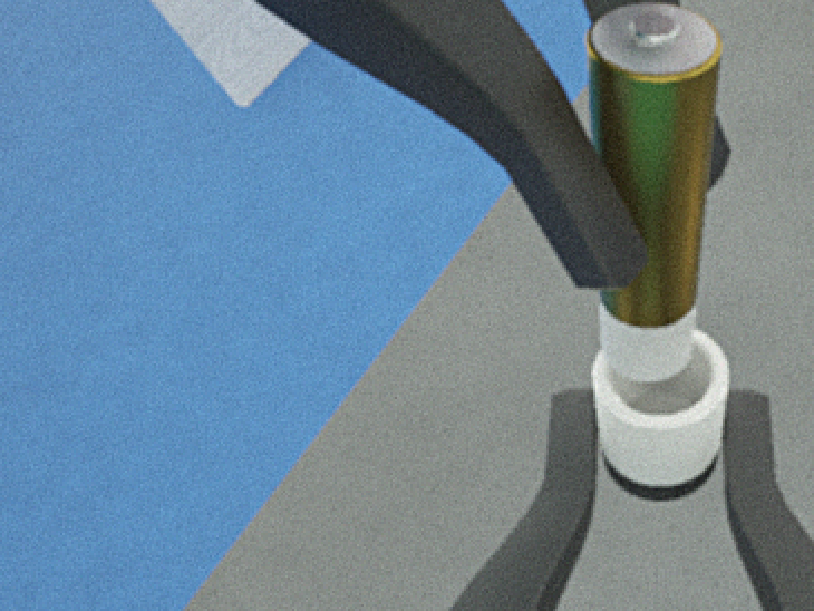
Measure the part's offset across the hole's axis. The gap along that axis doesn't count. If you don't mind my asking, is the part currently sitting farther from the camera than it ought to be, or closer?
farther
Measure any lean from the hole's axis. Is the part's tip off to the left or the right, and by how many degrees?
The left, 2°
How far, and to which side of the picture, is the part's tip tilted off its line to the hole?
2° to the left
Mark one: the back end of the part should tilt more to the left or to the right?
left
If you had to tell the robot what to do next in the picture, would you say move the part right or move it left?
I'd say move it right.
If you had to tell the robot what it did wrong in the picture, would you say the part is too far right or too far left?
I'd say it's too far left.
